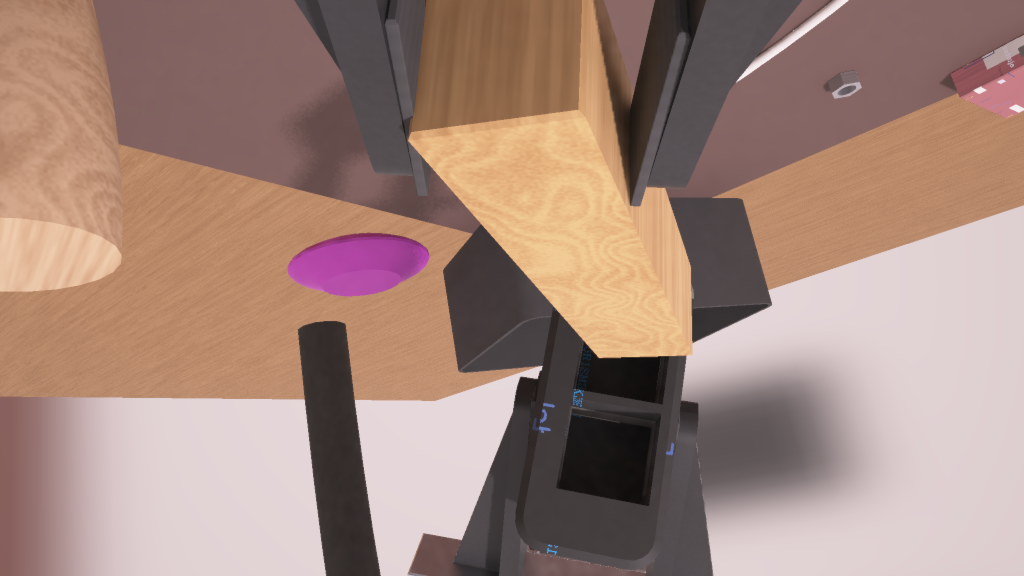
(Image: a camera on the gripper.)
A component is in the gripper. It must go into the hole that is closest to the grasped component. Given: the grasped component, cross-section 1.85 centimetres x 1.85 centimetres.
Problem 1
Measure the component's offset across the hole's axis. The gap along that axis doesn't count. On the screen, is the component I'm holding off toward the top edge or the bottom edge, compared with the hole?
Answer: top
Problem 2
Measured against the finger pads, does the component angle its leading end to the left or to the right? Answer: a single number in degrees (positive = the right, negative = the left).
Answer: 19
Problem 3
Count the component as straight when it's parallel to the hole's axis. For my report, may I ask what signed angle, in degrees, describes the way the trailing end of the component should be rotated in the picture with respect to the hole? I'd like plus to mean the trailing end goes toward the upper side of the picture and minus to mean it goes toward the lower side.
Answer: -2°
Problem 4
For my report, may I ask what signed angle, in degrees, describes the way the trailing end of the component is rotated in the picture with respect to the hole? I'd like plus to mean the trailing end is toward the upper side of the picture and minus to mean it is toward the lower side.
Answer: +2°
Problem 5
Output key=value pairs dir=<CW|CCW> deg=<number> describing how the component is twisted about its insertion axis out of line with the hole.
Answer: dir=CCW deg=8
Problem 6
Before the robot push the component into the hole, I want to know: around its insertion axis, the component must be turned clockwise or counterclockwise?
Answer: Clockwise
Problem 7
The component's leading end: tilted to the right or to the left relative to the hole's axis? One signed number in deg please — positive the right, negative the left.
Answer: 15
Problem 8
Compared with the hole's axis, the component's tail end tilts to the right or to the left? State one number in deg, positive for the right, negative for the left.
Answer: -15
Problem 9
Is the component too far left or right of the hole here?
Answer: right
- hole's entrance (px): (624, 353)
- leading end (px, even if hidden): (645, 313)
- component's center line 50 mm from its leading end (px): (587, 208)
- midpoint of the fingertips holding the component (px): (530, 155)
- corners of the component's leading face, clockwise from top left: (604, 275), (688, 270), (689, 353), (602, 355)
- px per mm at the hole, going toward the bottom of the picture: 4.1
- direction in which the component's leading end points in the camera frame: [0.32, 0.33, 0.89]
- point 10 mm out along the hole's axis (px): (626, 342)
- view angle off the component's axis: 20°
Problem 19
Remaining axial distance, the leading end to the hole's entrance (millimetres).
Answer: Hard to tell when looking along the axis: probably 19 to 38 mm. A side view would settle it.
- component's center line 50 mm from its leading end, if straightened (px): (677, 213)
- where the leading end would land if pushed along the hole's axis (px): (634, 346)
